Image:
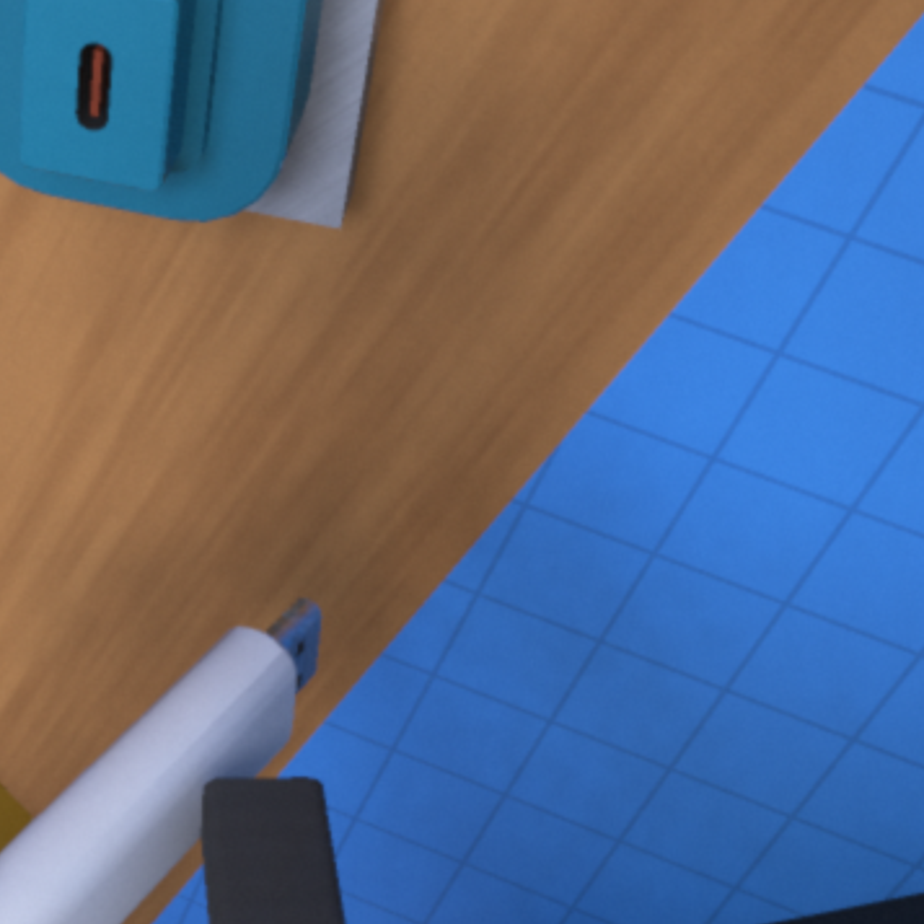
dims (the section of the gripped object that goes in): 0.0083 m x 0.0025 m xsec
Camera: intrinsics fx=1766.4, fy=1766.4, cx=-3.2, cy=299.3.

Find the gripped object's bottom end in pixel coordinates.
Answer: [307, 636]
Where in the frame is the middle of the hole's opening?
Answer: [93, 87]
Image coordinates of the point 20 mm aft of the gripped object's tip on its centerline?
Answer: [165, 781]
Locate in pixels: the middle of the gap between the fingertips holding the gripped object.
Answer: [79, 809]
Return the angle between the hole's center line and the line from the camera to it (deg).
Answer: 31
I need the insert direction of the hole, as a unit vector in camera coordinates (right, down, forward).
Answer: [0.32, -0.53, 0.79]
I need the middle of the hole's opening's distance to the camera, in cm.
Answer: 16.3 cm
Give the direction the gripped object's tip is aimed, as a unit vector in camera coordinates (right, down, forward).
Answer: [0.64, -0.42, 0.65]
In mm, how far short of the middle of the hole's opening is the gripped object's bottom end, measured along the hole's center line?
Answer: 33.2 mm
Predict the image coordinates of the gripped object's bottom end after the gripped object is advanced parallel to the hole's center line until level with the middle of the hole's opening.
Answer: [370, 402]
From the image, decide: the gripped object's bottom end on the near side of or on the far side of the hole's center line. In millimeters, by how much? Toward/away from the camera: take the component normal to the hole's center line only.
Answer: 20.7 mm to the far side
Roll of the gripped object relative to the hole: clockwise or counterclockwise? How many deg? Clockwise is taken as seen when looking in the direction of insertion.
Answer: 4° counterclockwise
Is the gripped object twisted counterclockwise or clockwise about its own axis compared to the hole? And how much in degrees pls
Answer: 4° counterclockwise
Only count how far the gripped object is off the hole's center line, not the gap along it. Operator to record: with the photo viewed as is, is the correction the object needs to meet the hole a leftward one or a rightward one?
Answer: Leftward
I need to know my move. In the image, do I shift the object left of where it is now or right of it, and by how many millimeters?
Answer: Left of it, 35.2 mm
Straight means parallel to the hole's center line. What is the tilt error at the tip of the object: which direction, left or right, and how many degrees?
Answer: Right, 20°
